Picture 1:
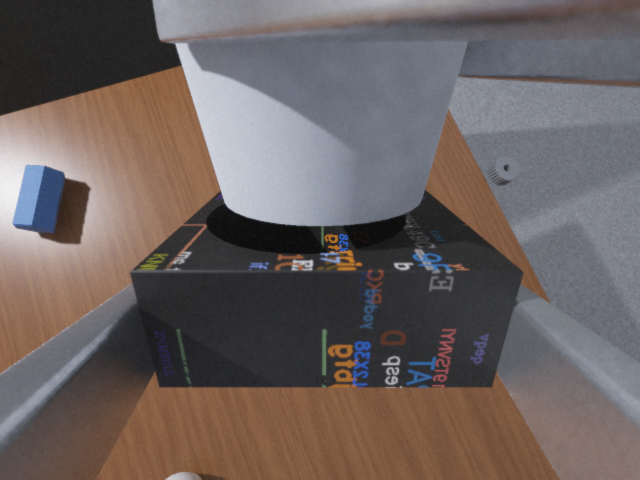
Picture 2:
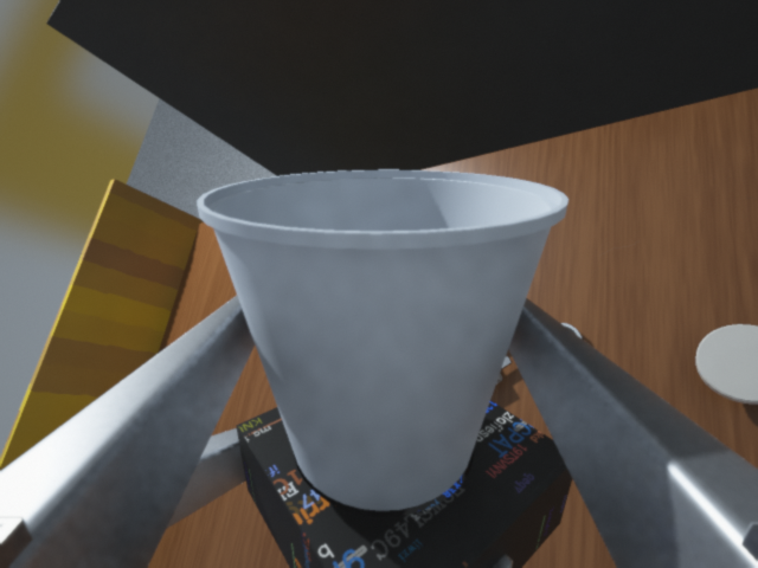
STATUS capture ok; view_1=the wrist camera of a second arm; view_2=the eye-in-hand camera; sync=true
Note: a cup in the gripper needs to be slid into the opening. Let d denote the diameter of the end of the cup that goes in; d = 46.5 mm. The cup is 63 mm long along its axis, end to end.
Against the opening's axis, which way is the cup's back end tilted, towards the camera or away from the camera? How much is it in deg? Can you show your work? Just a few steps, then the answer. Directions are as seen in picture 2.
If it were straight, the cup would be seen about 46° from end-on
It's seen about 47° from end-on
Its back end leans 47 - 46 = 1° away from the camera, so its leading end points towards the camera
So: 1 degree away
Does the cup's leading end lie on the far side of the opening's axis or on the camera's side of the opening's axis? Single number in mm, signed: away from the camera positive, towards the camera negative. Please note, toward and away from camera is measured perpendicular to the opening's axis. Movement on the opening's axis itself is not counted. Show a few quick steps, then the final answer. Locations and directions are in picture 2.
Picture 2: leading end at (382, 430), opening at (383, 433)
Picture 1: leading end at (322, 192), opening at (307, 212)
Let g be the gap along the axis, d the offset away from picture 2's camera, and s the offset to the right in picture 2
s ≈ -0.2 mm
In picture 2 it looks 0.8 mm out along the axis: 0.72 g + 0.7 d = 0.8
In picture 1 it looks 3.9 mm across the axis (right is positive): -0.75 d + 0.67 s = 3.9
Solving: g = 6.3 mm, d = -5.4 mm
So: -5.4
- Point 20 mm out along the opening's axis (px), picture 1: (306, 132)
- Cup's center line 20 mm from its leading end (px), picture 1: (322, 103)
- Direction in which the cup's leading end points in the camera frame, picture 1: [0.01, 0.92, 0.39]
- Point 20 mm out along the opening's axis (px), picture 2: (384, 375)
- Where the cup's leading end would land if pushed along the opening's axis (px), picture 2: (382, 448)
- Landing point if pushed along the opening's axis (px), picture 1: (322, 217)
